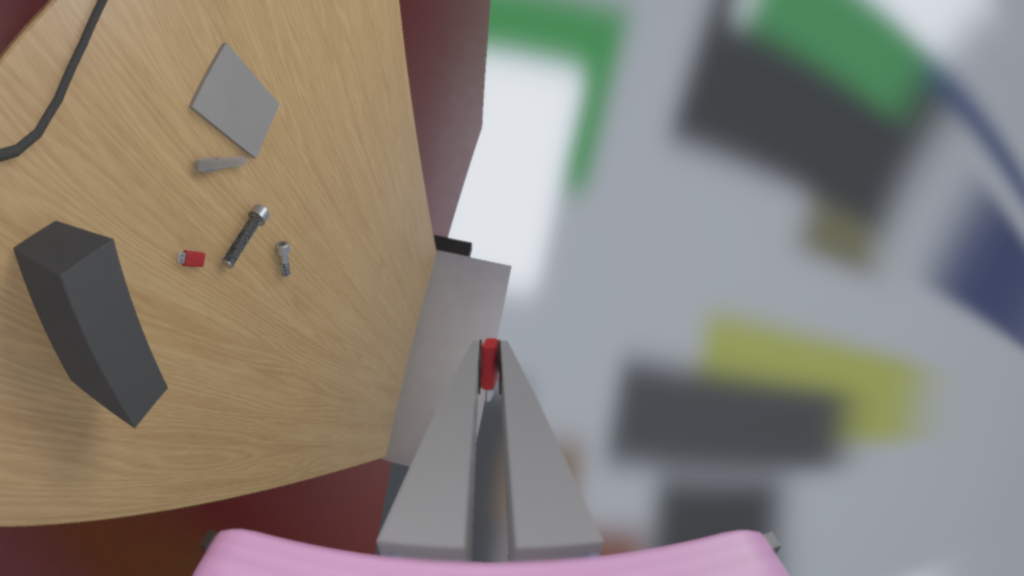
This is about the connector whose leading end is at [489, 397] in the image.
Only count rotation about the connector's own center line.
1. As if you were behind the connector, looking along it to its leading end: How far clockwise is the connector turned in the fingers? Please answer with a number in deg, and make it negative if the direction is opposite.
14
